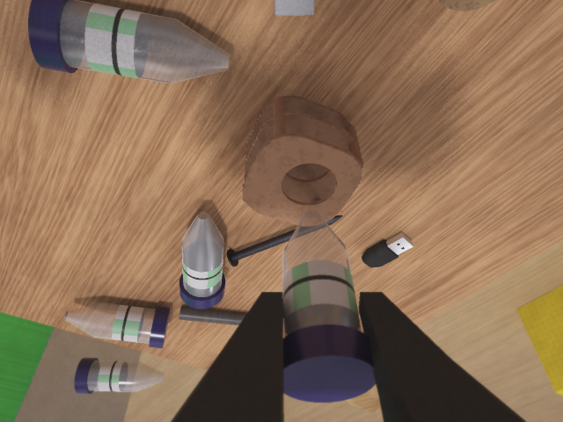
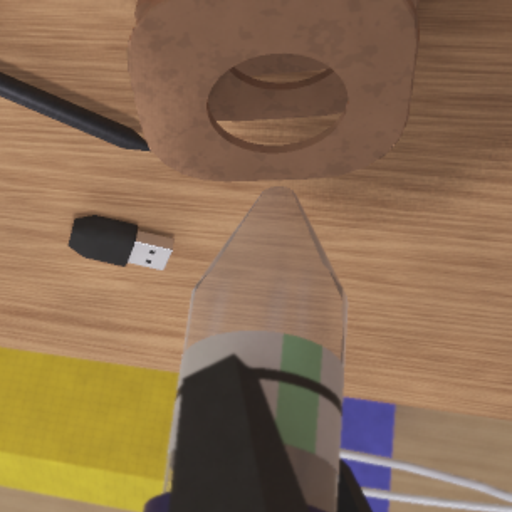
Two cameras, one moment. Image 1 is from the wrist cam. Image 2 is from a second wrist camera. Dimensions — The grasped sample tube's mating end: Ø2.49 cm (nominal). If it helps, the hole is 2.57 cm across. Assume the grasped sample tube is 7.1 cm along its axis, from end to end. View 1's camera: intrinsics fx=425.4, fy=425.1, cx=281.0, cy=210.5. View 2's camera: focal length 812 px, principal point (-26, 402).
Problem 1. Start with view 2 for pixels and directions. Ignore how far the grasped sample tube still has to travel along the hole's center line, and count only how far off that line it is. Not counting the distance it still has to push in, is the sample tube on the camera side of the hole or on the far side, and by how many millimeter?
On the camera side, 2.1 mm.

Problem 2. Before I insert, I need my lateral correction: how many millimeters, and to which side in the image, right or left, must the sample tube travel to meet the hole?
2.7 mm, left
